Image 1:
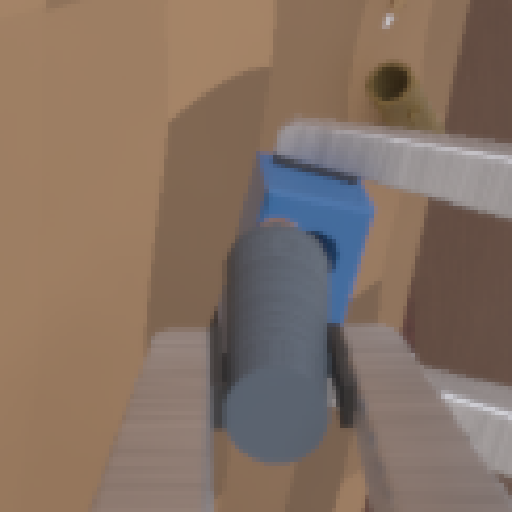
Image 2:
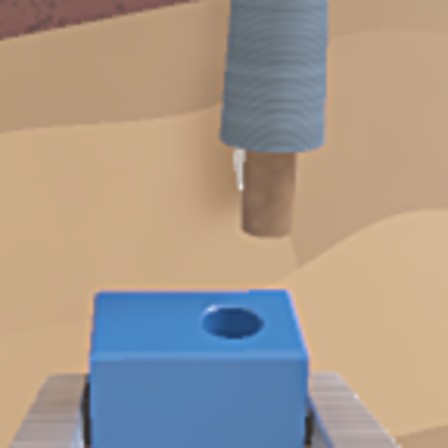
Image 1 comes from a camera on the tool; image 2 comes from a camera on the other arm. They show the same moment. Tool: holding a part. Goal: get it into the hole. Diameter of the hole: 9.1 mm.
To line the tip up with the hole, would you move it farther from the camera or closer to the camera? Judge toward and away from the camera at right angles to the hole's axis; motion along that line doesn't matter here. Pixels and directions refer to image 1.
Farther

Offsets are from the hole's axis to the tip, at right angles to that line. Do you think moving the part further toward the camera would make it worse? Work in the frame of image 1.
Yes
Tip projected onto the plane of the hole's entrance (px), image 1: (270, 215)
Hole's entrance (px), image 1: (310, 257)
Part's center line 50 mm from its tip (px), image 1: (276, 382)
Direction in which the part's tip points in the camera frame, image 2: [-0.01, 0.95, 0.31]
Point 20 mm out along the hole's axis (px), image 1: (327, 308)
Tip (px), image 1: (277, 241)
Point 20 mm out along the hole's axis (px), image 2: (235, 200)

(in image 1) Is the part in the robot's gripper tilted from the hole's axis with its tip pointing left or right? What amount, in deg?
Right, 4.9 degrees

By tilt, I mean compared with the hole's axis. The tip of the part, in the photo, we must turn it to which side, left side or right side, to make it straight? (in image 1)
left

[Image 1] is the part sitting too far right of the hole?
no
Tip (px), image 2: (266, 229)

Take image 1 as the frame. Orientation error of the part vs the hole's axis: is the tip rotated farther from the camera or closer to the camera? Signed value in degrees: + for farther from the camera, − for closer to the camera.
4.3

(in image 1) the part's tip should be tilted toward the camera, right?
yes
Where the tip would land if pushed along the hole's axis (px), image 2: (263, 292)
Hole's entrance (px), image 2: (231, 321)
